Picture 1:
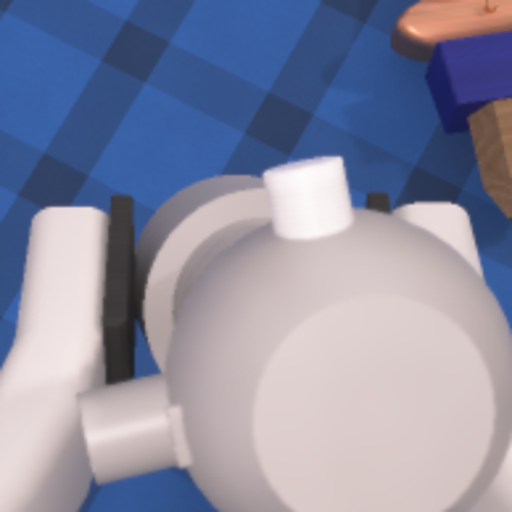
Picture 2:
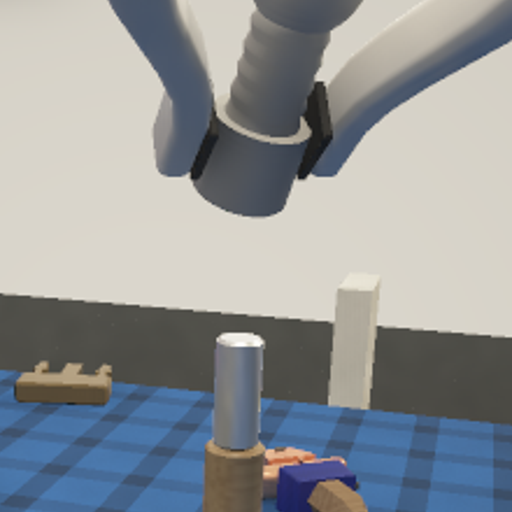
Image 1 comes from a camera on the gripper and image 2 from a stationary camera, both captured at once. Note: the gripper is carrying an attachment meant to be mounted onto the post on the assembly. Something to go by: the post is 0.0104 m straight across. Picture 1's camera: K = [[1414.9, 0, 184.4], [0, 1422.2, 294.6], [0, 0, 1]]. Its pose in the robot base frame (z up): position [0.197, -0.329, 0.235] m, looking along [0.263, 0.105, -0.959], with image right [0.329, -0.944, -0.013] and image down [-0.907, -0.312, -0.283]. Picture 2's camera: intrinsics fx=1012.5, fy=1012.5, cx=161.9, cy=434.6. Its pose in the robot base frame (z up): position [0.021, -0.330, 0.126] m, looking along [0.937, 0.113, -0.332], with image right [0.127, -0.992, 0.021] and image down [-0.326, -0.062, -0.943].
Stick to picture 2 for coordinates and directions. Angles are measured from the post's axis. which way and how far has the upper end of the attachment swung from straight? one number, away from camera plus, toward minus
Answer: -23°
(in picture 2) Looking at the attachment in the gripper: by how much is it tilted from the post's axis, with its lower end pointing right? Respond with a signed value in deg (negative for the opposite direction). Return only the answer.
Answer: -14
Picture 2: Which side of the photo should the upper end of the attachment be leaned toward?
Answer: The left.
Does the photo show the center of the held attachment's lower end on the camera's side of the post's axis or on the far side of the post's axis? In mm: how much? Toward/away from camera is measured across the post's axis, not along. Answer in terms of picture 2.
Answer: Camera's side, 0.6 mm
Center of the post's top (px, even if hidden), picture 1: (244, 357)
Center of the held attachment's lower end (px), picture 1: (234, 280)
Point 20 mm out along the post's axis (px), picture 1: (249, 311)
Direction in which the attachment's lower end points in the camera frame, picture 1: [-0.11, -0.15, 0.98]
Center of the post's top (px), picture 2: (240, 337)
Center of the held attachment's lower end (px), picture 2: (238, 191)
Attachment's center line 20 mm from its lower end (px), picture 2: (267, 100)
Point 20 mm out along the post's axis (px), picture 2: (244, 244)
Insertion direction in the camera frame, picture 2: [-0.02, 0.94, 0.33]
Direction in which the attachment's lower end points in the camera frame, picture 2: [-0.23, 0.71, 0.66]
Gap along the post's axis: 31.1 mm
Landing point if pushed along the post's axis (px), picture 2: (232, 337)
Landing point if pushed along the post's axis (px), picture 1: (228, 358)
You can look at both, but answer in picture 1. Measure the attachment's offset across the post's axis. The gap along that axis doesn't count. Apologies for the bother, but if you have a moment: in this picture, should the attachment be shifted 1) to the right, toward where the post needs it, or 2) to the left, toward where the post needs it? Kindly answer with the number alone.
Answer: 1
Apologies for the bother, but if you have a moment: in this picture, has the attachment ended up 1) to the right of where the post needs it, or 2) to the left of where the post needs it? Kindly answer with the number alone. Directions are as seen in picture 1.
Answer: 2
